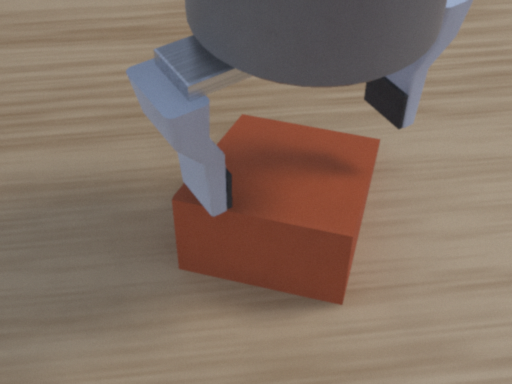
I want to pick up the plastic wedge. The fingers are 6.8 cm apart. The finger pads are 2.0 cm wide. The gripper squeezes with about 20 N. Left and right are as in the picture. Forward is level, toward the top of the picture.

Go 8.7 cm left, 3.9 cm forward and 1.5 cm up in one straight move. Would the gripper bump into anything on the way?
No.
